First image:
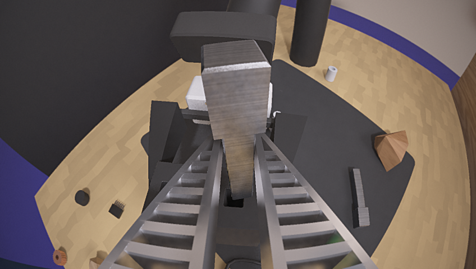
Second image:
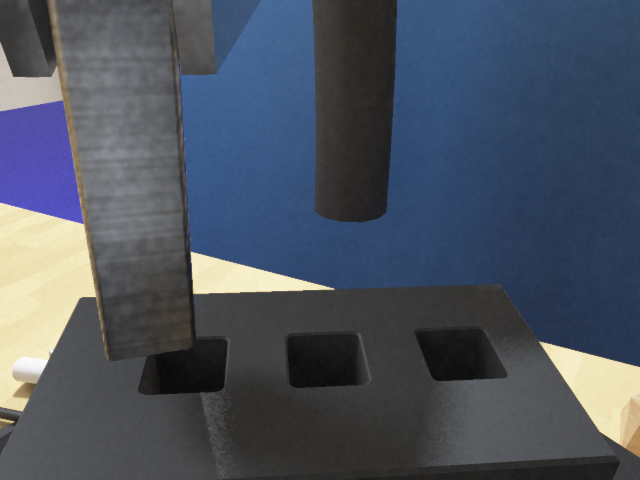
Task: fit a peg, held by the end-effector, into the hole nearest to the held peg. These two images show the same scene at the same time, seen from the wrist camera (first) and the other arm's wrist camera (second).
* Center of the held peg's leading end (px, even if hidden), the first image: (240, 189)
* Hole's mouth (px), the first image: (233, 197)
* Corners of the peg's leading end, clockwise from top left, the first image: (230, 183), (248, 180), (251, 196), (233, 199)
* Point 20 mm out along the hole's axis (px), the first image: (233, 185)
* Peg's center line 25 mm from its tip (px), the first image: (239, 170)
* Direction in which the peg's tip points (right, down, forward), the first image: [0.04, 0.65, 0.76]
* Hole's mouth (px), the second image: (186, 363)
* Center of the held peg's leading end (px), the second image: (150, 330)
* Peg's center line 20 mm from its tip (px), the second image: (137, 214)
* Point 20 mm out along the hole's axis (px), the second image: (173, 260)
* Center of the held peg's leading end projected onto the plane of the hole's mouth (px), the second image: (157, 374)
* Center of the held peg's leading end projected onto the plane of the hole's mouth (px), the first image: (240, 195)
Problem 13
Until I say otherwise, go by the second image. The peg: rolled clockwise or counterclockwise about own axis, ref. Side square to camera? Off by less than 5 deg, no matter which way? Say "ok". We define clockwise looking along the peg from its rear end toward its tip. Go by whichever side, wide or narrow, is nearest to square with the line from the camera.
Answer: ok
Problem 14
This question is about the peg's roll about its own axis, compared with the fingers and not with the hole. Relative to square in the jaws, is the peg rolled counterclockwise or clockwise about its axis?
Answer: Counterclockwise
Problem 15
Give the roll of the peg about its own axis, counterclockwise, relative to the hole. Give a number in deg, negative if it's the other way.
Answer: 13
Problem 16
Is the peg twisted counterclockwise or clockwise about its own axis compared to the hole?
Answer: Counterclockwise
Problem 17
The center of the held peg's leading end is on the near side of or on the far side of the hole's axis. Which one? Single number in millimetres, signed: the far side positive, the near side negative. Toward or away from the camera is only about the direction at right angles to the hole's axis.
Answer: -1.2
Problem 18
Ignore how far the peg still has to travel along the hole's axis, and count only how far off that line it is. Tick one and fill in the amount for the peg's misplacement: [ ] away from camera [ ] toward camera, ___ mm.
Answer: Toward camera, 1.2 mm
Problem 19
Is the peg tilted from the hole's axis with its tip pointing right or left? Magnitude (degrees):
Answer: 2 deg left
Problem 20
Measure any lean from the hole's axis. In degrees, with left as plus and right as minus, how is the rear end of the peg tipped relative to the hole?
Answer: -2°
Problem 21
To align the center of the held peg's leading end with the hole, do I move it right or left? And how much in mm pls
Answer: 4.8 mm right
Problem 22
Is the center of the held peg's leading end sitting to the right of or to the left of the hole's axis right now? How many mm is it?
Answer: 4.8 mm left
